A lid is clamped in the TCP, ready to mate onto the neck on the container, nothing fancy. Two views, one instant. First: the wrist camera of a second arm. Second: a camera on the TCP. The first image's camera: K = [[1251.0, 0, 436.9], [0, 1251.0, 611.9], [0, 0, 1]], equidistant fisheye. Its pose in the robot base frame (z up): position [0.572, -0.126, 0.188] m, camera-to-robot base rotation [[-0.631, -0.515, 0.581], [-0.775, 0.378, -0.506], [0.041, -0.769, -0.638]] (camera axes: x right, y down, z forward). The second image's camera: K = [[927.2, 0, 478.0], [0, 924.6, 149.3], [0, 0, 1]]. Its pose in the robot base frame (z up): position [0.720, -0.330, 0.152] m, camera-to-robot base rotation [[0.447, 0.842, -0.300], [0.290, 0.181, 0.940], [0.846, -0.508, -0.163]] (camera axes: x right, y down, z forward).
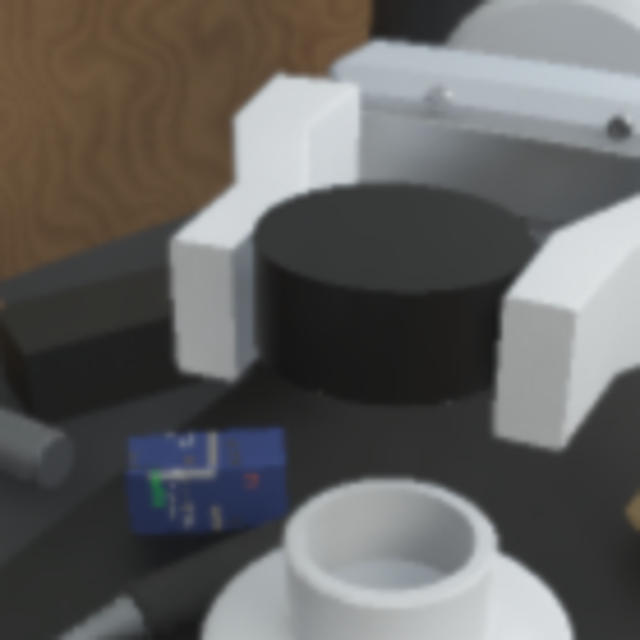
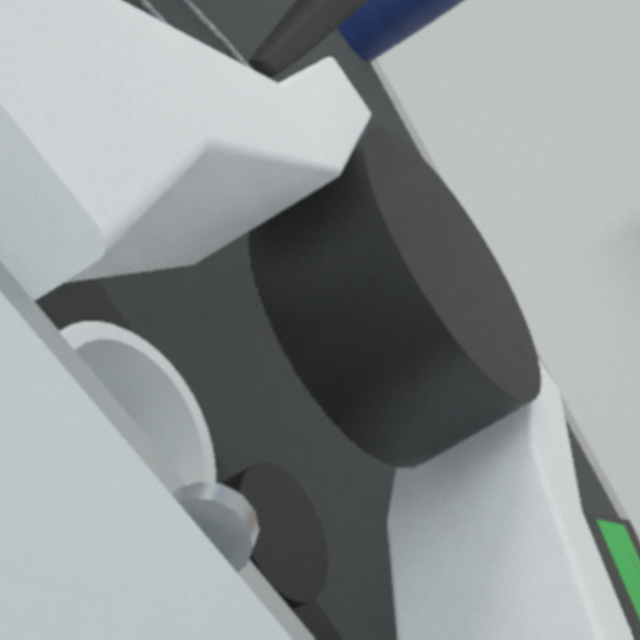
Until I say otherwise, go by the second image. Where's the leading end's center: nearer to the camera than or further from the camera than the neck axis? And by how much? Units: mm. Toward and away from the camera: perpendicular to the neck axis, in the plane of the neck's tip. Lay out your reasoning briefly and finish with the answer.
The second image: leading end at (347, 325), neck at (136, 430)
The first image: leading end at (388, 338), neck at (389, 536)
Let g be the gap along the axis, d the offset away from the second image's camera, and s the offset downward in the second image
s ≈ 1.9 mm
In the second image it looks 26.5 mm out along the axis: 0.82 g + 0.57 d = 26.5
In the first image it looks 27.8 mm out along the axis: 0.81 g - 0.46 d + 0.37 s = 27.8
Solving: g = 32.9 mm, d = -0.9 mm
Final answer: 0.9 mm nearer
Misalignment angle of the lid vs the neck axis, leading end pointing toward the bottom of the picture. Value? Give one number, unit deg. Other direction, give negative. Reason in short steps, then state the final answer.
Leading end at (347, 325)
10 mm back along its center line: (413, 285)
If it were straight, that would be at (414, 287)
The difference has a component of 2.0 px toward the top of the picture
At about 8.18 px/mm, that's 2.0 / 8.18 = 0.2 mm
Its tail end leans asin(0.2 / 10) = 1° that way, so its leading end points toward the bottom of the picture
Final answer: 1
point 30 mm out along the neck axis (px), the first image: (394, 364)
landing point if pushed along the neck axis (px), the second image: (138, 446)
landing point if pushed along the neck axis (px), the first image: (384, 528)
